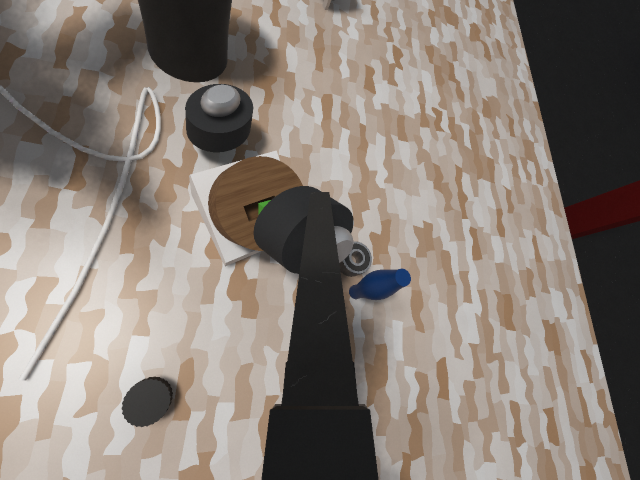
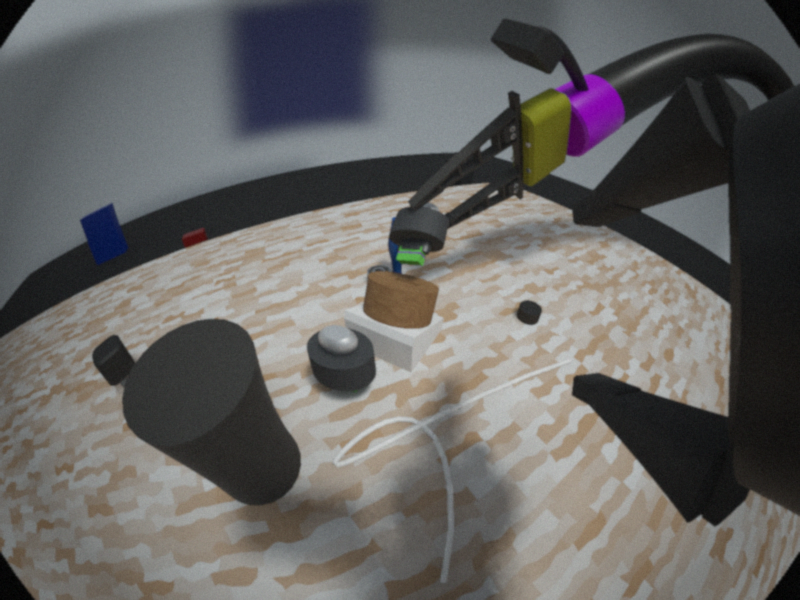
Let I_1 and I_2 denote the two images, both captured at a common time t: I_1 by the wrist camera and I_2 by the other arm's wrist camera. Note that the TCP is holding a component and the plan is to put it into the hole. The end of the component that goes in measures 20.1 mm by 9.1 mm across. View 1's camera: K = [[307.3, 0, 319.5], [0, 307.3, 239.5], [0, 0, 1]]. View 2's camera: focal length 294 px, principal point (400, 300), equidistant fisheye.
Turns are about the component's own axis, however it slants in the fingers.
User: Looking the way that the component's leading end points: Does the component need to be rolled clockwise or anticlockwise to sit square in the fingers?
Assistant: anticlockwise

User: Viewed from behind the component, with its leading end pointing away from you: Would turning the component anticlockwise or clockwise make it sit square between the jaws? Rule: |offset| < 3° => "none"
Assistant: anticlockwise

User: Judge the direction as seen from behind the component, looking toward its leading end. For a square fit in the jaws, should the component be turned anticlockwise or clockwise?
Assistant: anticlockwise

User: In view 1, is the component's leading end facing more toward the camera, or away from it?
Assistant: away

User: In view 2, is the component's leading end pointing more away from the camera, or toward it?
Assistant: toward
